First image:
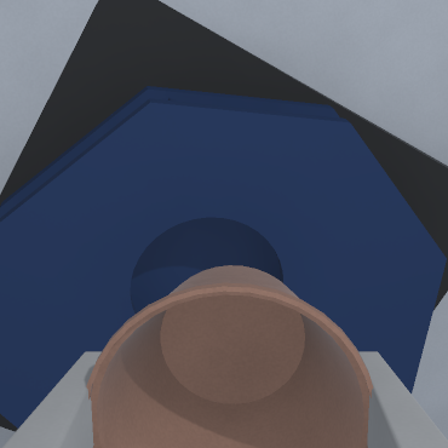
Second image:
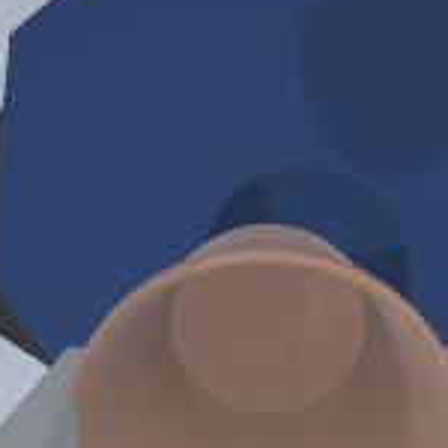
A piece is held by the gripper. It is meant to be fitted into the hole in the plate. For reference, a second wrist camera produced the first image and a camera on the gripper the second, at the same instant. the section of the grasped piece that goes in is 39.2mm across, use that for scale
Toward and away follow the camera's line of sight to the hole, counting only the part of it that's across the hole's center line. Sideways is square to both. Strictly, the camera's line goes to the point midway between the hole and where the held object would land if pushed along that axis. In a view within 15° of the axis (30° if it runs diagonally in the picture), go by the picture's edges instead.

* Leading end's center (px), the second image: (267,321)
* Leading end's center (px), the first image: (232,337)
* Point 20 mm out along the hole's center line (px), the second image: (291,294)
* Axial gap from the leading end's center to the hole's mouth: 3.17 cm
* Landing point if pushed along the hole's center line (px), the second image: (293,279)
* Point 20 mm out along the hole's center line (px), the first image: (216,322)
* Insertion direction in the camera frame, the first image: [-0.16, -0.36, 0.92]
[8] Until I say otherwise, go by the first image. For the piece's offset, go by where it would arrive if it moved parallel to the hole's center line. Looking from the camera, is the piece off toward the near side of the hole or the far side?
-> Near side
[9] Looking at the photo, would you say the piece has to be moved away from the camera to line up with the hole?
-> Yes
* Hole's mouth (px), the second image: (304,269)
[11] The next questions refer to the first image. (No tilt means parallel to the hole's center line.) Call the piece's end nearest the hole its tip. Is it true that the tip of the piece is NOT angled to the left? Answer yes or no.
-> yes
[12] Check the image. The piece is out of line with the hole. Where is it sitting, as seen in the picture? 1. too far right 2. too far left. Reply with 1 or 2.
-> 1
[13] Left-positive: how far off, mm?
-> -3.1 mm
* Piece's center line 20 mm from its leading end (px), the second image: (266,370)
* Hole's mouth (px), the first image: (208,288)
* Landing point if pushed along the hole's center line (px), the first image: (216,281)
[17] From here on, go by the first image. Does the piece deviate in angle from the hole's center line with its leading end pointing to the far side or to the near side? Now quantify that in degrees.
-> 9 degrees to the far side
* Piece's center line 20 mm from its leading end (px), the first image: (231,373)
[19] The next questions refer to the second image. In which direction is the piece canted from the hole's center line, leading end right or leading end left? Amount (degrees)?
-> 12 degrees left
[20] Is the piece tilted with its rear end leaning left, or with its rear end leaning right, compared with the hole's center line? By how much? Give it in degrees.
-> 12 degrees right
